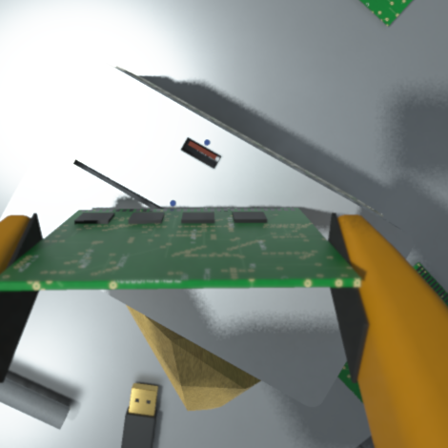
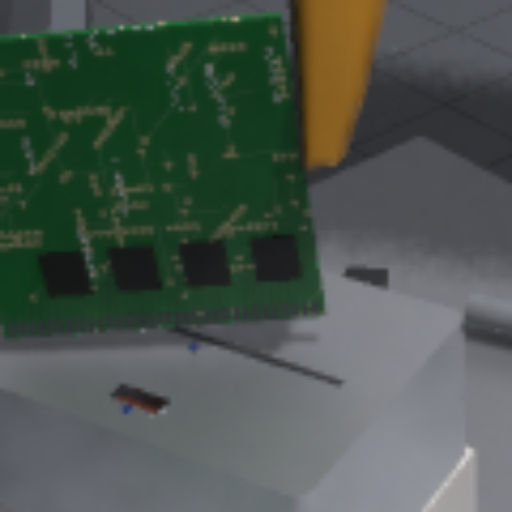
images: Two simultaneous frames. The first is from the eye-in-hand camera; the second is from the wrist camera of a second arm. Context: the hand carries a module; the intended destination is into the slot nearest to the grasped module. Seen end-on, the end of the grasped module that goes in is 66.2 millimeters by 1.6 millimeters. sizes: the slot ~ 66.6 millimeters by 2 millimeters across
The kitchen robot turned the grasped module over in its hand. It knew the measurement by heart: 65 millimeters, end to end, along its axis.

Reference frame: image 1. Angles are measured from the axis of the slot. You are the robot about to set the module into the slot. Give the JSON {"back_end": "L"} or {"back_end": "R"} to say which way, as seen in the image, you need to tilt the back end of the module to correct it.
{"back_end": "L"}
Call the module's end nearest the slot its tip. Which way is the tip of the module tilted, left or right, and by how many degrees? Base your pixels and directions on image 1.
Left, 2 degrees
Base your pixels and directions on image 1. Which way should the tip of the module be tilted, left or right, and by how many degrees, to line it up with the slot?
Right, 2 degrees
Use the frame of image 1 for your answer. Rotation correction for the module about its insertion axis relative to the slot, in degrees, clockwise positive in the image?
+29
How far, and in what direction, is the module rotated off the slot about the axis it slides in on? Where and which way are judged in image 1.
29 degrees counterclockwise
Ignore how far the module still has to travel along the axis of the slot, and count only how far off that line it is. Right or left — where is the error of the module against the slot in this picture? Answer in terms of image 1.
Right
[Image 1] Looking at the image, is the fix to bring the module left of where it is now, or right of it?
The fix is to bring it left.
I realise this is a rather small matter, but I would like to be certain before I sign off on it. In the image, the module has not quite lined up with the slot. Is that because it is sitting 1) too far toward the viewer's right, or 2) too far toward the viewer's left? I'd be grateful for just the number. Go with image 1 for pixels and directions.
1
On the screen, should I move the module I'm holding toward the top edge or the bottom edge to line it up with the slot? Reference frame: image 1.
bottom
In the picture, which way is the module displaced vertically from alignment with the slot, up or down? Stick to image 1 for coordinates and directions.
Up
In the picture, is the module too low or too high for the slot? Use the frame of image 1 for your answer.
It's too high in the picture.
